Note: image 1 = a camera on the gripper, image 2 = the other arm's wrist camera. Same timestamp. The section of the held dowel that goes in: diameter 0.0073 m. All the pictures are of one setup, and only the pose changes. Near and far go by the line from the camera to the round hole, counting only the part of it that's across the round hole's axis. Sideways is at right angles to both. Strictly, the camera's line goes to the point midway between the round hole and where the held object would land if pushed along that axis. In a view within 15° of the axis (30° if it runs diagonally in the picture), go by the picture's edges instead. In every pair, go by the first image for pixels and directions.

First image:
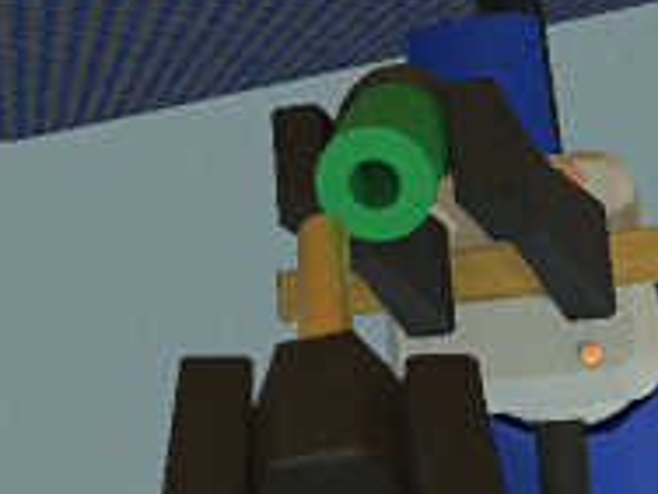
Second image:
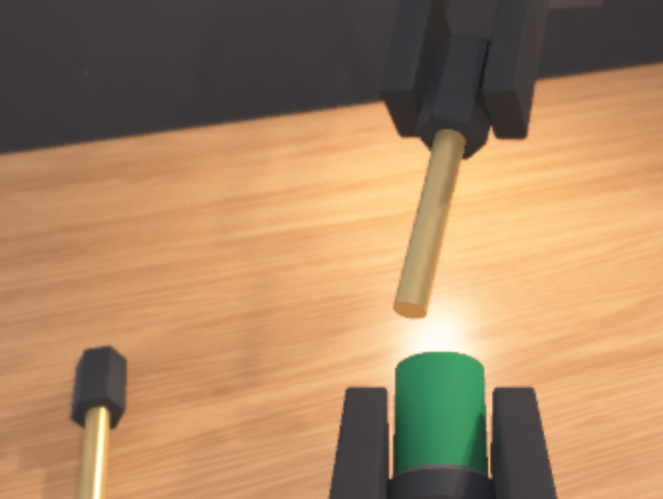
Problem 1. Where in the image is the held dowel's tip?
(322, 237)
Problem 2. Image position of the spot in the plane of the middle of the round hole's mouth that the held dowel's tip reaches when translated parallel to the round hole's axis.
(338, 206)

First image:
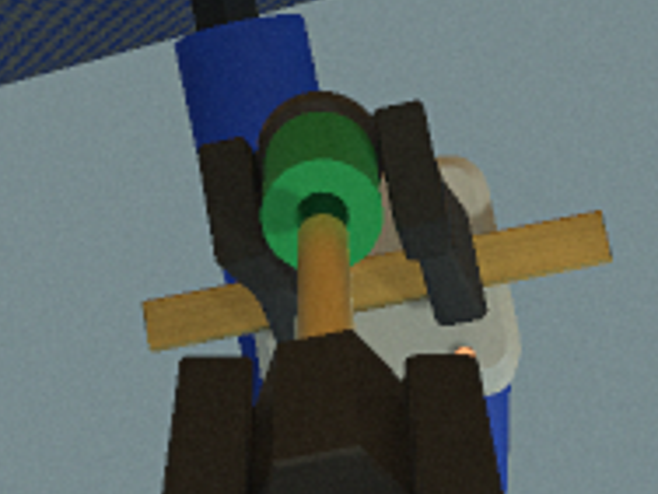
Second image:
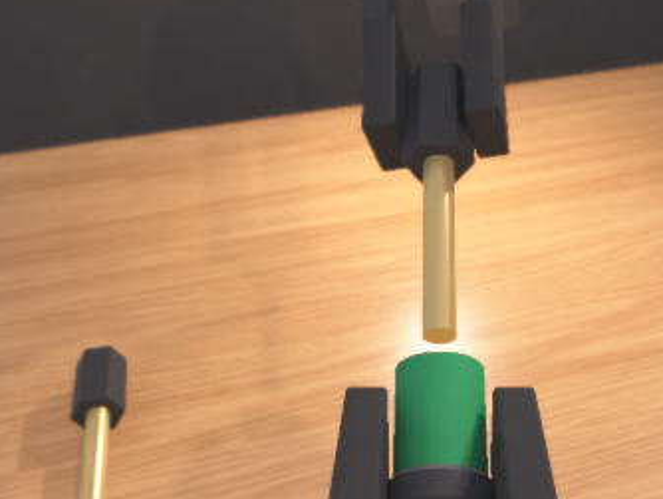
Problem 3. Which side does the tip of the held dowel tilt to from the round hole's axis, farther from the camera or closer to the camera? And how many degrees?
0°
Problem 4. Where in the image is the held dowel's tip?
(322, 237)
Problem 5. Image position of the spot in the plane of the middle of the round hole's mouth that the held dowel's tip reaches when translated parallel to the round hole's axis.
(322, 217)
